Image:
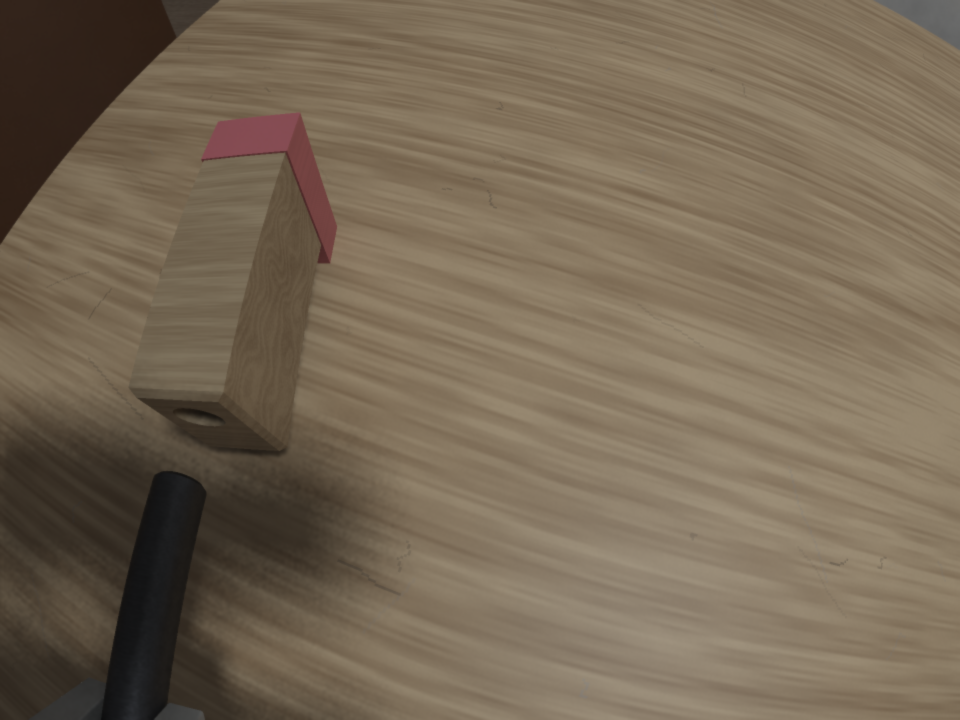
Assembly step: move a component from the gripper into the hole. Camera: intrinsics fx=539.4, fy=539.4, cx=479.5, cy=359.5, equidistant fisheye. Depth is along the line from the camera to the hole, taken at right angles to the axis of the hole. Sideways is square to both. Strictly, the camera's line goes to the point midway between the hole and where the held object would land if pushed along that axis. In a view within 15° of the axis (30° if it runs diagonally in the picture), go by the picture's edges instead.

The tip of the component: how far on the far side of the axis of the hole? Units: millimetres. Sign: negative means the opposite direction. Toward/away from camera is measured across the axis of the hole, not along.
-2.5

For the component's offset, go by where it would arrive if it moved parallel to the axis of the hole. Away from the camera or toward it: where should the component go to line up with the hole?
Away from it

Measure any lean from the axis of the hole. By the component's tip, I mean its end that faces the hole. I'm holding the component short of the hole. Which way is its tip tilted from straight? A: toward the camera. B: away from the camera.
B

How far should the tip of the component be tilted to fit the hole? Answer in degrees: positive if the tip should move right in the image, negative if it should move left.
-7°

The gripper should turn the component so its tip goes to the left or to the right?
So the tip goes to the left.
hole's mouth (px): (199, 417)
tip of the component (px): (181, 482)
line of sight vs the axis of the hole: 75 degrees
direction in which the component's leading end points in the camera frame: [0.00, -0.78, 0.62]
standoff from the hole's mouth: 13.7 mm
